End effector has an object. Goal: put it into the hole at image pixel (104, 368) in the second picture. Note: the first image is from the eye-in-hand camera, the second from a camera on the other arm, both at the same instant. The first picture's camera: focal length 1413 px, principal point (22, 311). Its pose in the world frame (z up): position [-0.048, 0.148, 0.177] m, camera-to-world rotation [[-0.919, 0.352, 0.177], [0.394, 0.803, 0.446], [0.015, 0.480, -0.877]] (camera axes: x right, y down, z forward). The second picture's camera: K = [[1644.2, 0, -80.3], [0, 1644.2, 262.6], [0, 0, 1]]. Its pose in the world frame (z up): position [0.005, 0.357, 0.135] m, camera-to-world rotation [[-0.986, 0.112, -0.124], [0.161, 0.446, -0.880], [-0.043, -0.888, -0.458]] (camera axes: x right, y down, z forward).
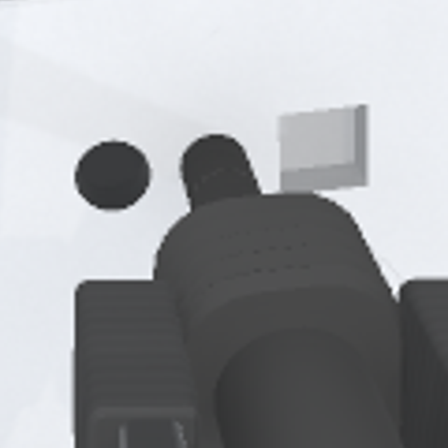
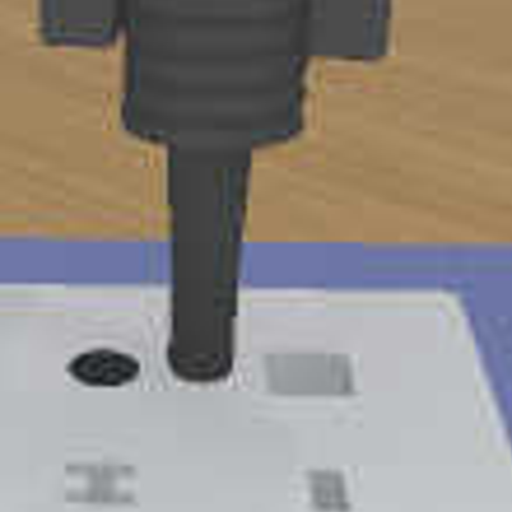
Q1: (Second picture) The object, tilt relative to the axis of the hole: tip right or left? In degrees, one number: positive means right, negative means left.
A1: 0
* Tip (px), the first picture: (213, 164)
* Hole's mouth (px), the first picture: (112, 176)
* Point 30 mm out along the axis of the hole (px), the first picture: (137, 315)
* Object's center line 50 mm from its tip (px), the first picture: (305, 432)
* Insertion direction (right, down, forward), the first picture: [-0.01, -0.48, 0.88]
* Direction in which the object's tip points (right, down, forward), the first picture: [-0.01, -0.48, 0.88]
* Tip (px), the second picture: (200, 367)
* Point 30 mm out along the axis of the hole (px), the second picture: (106, 114)
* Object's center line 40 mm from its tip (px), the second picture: (215, 15)
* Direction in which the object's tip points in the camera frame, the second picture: [0.04, 0.89, 0.46]
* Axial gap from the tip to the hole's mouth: 0.4 mm
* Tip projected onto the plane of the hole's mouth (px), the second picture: (200, 370)
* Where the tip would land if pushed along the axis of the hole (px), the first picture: (213, 163)
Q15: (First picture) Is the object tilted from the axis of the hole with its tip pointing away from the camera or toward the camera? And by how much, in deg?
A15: 0 degrees
